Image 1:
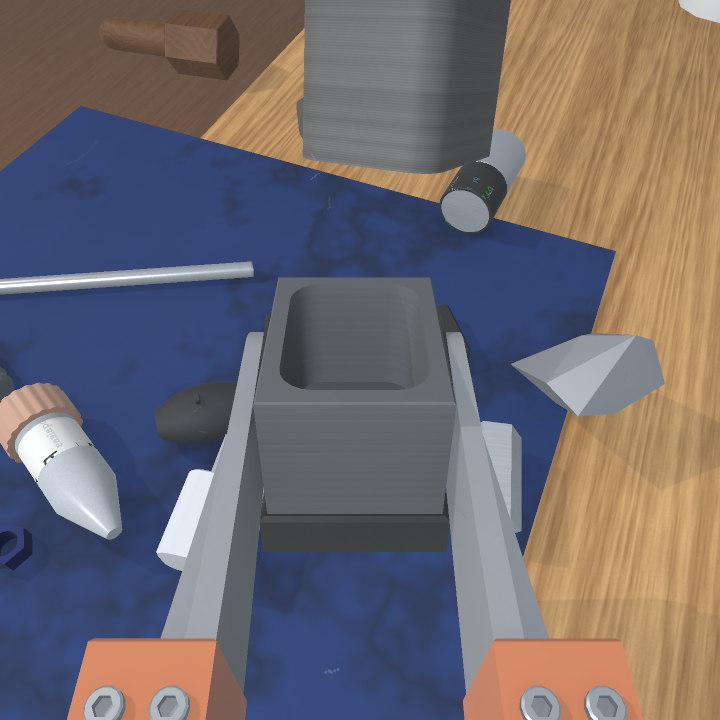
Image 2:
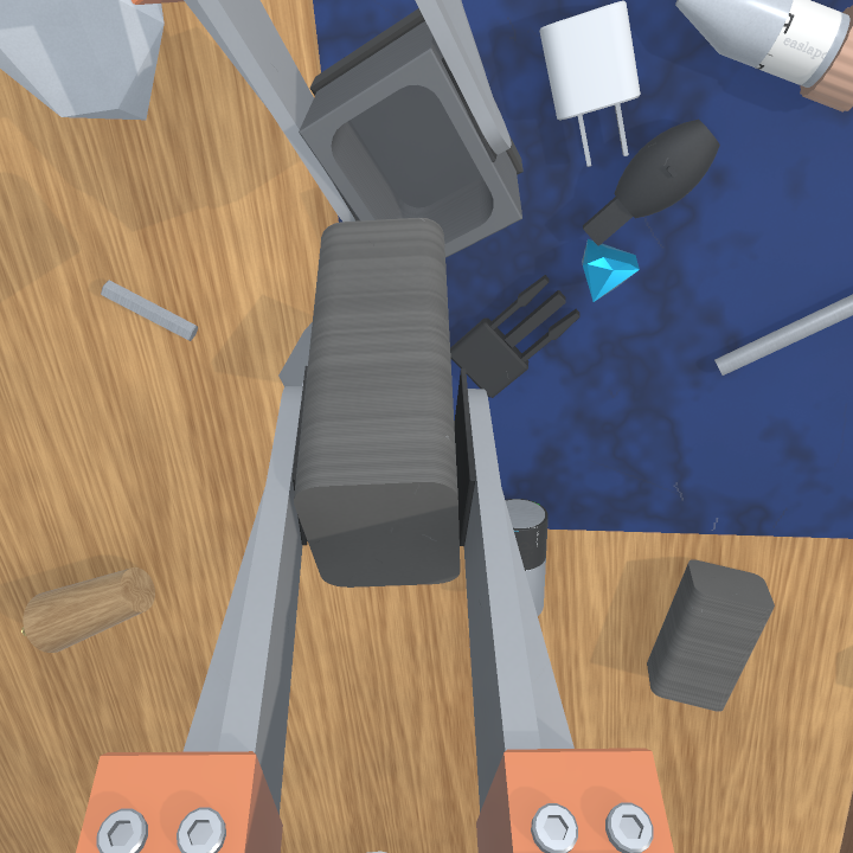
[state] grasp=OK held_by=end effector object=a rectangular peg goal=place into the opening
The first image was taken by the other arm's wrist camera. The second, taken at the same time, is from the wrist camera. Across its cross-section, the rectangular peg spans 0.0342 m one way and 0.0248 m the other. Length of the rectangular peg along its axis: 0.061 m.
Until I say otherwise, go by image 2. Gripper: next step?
Tilt the rectangular peg's back end 5° to the left and 11° nearer to the camera, pivoting on its leading end. Roll it 28° anticlockwise, as seen from its back end. Shift the rectangular peg 3 mm to the right and 10 mm nearer to the camera. Then push it straight in.
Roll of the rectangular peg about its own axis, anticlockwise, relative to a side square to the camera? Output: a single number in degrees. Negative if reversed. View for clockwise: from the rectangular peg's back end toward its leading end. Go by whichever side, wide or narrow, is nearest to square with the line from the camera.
6
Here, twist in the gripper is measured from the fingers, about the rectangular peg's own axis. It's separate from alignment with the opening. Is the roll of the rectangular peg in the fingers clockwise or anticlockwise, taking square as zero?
anticlockwise
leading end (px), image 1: (401, 155)
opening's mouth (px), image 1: (354, 330)
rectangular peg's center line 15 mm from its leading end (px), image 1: (409, 63)
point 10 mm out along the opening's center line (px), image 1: (354, 288)
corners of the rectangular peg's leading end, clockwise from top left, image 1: (291, 157), (380, 141), (495, 154), (432, 176)
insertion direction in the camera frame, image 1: [0.00, 0.80, 0.60]
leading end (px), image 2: (388, 285)
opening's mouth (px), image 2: (414, 177)
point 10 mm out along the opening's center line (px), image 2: (412, 195)
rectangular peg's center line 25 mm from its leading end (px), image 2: (386, 373)
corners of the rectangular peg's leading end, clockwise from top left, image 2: (317, 223), (443, 216), (448, 338), (341, 343)
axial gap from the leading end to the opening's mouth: 34 mm
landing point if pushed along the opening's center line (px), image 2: (398, 215)
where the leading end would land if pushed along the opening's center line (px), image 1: (394, 314)
